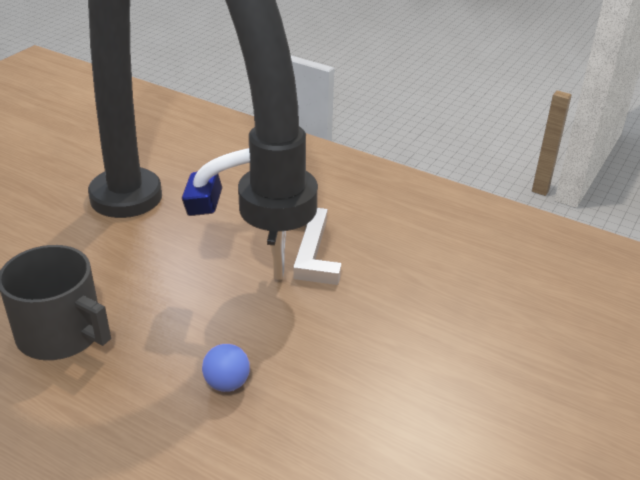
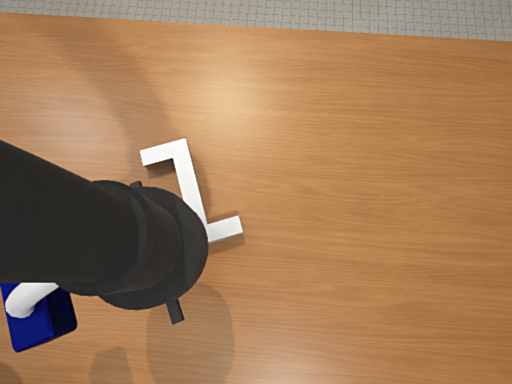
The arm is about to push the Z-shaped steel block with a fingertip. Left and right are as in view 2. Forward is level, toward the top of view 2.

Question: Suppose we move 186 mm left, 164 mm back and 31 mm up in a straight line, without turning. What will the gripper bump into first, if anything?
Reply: The mug
